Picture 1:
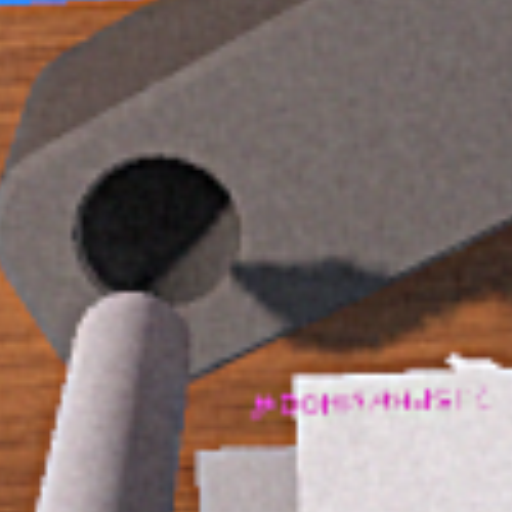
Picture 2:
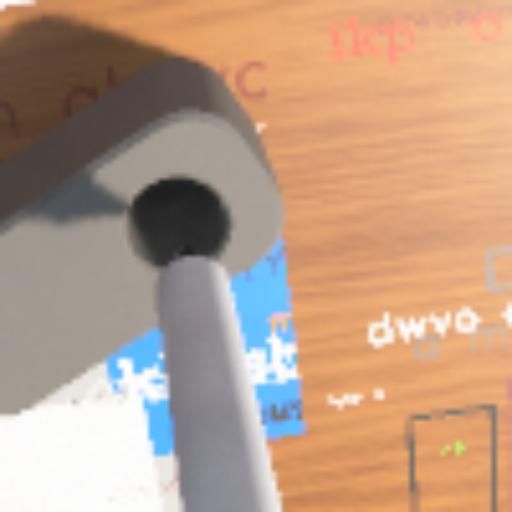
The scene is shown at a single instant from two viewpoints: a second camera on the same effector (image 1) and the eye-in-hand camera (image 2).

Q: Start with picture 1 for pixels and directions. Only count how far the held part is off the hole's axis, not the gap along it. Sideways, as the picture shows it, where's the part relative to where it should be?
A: Too far left

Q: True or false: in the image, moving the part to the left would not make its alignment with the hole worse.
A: False

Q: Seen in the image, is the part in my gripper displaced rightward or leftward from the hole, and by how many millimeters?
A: Leftward, 1.0 mm
